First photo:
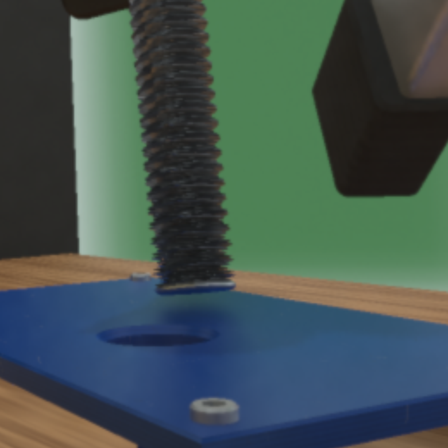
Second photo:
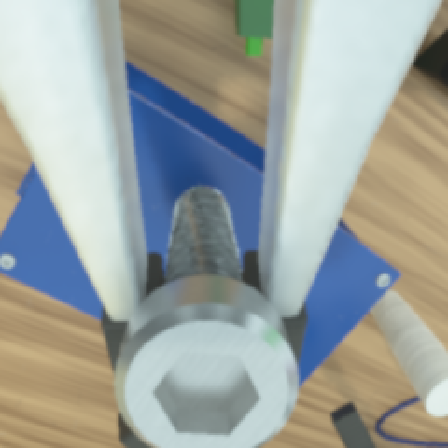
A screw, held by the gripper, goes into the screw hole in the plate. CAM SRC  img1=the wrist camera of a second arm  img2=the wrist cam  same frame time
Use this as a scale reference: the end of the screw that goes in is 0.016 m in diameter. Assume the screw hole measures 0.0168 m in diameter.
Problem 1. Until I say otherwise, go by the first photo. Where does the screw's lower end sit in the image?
[195, 291]
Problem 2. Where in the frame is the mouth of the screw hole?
[157, 334]
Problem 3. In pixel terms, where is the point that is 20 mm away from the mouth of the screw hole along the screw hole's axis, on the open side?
[152, 208]
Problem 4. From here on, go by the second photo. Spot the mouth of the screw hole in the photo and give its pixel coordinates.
[217, 298]
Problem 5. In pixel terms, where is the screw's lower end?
[202, 211]
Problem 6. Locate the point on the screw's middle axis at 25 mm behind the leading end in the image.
[202, 234]
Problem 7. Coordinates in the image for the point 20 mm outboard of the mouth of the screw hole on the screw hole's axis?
[227, 332]
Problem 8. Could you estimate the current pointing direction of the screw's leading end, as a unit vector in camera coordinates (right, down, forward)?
[-0.01, -0.47, 0.88]
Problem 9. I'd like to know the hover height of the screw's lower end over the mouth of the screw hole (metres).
0.0025 m
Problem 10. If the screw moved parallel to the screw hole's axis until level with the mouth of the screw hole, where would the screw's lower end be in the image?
[200, 207]
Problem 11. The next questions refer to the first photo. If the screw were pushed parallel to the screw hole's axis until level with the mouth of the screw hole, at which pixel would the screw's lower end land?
[196, 305]
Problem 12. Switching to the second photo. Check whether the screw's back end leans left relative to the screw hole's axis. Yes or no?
Yes
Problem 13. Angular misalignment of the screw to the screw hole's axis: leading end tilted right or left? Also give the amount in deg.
Right, 4°
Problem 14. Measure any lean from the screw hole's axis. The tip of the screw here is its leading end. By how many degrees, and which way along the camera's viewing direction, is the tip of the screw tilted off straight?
11° away from the camera
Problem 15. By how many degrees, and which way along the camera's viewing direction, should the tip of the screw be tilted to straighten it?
11° toward the camera
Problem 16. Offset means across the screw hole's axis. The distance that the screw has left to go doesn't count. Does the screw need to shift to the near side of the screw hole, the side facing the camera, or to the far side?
far
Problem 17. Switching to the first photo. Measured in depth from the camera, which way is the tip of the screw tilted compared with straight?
Toward the camera
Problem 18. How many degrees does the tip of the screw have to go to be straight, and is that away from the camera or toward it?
11°, away from the camera
